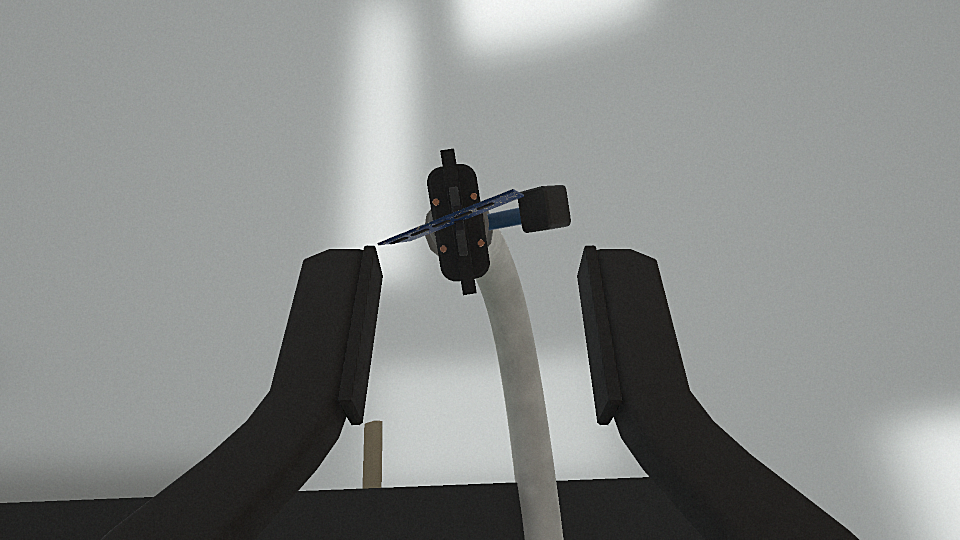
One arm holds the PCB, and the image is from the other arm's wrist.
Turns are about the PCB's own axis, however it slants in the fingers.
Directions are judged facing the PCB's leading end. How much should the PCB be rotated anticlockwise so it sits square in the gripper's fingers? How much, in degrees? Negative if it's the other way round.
-12

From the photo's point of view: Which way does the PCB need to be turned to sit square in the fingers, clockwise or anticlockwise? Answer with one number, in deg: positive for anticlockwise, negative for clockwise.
-12
